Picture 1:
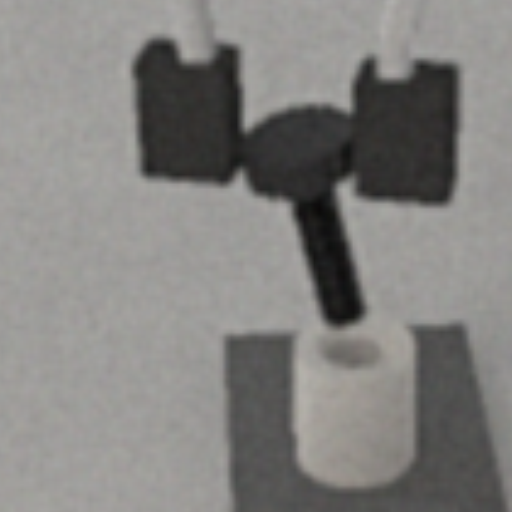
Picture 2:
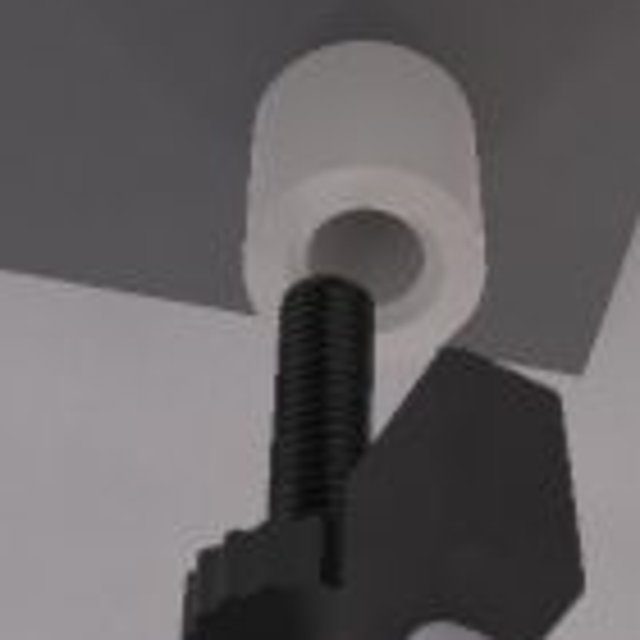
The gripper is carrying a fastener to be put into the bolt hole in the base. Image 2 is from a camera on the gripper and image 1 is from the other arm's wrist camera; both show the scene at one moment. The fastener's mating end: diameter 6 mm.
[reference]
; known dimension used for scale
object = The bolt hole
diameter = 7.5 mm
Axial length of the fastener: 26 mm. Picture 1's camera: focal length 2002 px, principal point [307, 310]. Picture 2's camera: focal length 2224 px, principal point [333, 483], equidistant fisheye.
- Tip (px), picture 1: [344, 315]
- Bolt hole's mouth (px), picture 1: [354, 345]
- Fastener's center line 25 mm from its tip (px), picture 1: [297, 143]
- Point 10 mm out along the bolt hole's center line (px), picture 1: [354, 276]
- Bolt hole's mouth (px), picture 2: [365, 269]
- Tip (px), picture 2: [327, 305]
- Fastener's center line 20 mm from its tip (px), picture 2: [316, 569]
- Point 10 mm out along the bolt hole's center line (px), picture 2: [366, 364]
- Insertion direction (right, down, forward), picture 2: [0.01, -0.63, 0.77]
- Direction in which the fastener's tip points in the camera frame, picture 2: [0.03, -0.78, 0.62]
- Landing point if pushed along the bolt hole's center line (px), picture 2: [328, 277]
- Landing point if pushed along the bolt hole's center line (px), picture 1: [345, 336]
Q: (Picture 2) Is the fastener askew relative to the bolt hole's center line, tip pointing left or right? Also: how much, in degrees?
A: Right, 1°
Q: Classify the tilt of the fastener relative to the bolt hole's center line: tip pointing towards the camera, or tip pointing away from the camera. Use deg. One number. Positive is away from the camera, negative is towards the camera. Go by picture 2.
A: -12
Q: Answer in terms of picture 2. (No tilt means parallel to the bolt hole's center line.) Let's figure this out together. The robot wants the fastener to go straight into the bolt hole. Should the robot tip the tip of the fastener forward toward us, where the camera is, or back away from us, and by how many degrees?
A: Back away from us, 12 degrees.
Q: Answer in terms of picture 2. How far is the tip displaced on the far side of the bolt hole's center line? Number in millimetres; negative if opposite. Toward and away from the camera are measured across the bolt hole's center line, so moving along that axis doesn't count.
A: 1
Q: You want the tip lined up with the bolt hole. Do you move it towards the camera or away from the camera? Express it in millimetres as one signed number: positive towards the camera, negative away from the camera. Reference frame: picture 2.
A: 1
